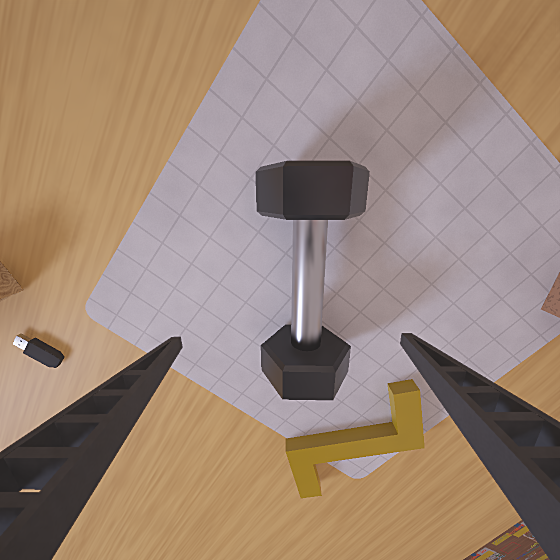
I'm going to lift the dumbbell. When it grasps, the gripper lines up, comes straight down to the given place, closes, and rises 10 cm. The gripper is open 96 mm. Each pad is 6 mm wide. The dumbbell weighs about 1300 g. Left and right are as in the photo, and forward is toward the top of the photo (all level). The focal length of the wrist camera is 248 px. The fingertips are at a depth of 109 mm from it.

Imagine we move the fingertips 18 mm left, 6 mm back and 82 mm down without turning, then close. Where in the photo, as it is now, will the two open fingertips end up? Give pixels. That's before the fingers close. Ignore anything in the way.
(202, 288) and (328, 285)

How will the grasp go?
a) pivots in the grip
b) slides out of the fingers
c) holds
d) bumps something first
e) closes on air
c

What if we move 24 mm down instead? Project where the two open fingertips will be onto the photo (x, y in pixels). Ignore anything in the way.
(199, 317) and (380, 313)

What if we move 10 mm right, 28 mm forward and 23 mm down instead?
(213, 267) and (410, 262)

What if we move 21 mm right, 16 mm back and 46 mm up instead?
(197, 480) and (540, 481)

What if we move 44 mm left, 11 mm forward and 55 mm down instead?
(145, 278) and (294, 274)
